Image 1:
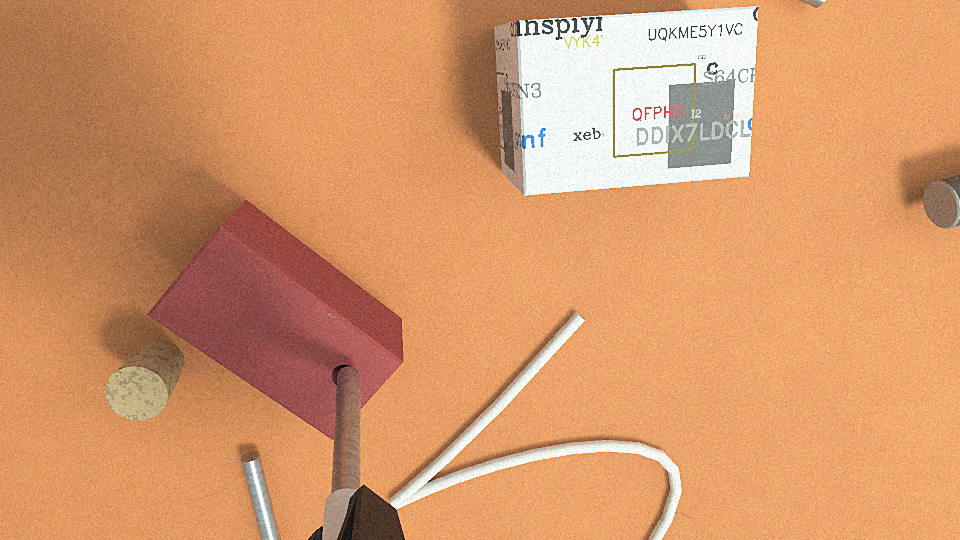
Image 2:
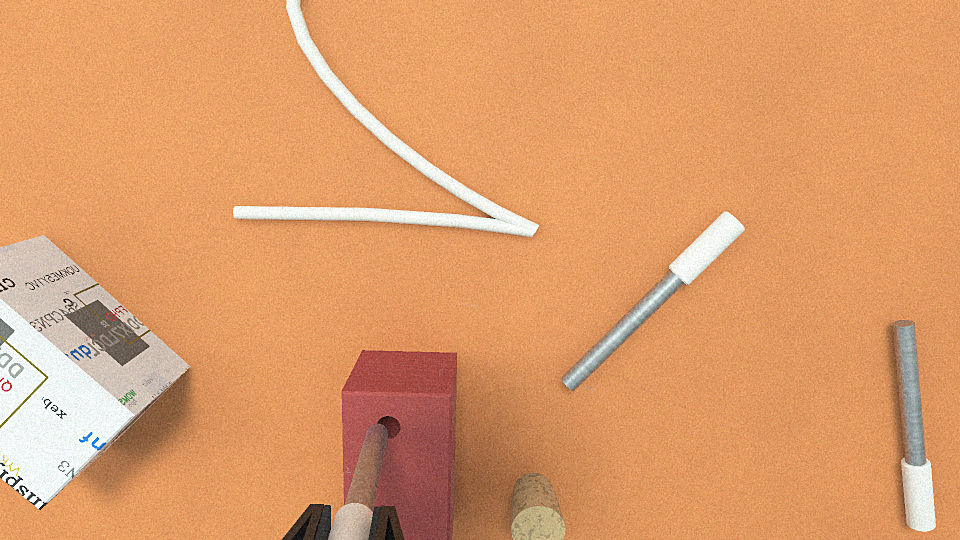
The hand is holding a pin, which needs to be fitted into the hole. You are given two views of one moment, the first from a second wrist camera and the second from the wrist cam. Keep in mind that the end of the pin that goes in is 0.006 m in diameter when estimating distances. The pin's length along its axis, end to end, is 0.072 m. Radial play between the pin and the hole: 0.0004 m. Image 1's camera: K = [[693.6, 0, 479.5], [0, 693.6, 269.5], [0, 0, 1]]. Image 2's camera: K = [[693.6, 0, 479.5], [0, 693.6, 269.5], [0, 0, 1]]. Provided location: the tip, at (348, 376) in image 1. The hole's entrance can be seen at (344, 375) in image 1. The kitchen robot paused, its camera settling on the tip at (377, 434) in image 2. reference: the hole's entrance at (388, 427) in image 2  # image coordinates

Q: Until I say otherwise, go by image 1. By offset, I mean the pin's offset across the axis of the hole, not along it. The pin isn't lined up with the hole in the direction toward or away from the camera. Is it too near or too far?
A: Too near
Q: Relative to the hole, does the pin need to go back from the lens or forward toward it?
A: Back from the lens, 2 mm.
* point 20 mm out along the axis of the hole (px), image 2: (377, 463)
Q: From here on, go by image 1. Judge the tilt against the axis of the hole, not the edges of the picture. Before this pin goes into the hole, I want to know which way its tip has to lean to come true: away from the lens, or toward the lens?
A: Away from the lens
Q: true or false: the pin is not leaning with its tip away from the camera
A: true
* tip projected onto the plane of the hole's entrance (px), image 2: (379, 427)
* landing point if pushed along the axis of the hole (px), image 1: (349, 369)
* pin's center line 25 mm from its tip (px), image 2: (367, 472)
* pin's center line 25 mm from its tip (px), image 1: (347, 433)
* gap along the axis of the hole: 4 mm
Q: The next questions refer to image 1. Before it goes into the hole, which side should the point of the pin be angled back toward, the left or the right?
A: It should be angled back toward the right.
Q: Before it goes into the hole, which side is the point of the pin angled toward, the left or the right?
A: It's angled toward the left.
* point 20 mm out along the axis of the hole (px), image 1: (338, 411)
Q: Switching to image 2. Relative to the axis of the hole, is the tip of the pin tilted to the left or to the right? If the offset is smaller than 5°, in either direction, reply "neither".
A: neither
